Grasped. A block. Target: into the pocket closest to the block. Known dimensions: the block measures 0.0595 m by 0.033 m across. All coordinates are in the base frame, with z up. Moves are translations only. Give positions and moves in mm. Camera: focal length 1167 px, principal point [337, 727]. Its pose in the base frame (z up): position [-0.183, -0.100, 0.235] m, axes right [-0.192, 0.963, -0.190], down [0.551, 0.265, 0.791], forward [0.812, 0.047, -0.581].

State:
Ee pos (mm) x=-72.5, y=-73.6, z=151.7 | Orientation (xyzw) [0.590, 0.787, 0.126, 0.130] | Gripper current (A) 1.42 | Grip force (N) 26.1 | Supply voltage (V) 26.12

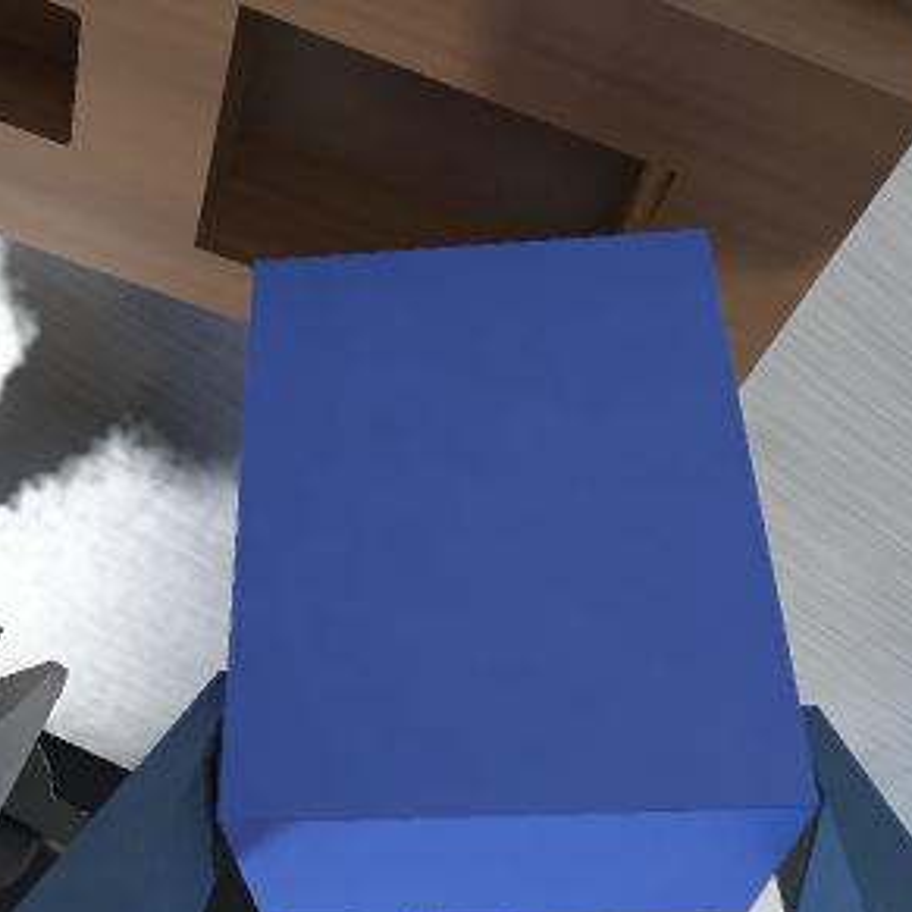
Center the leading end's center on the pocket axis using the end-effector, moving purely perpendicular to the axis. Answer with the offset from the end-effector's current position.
x=-4.4, y=-12.6, z=0.0
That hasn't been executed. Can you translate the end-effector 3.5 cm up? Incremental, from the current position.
x=0.0, y=0.0, z=35.0
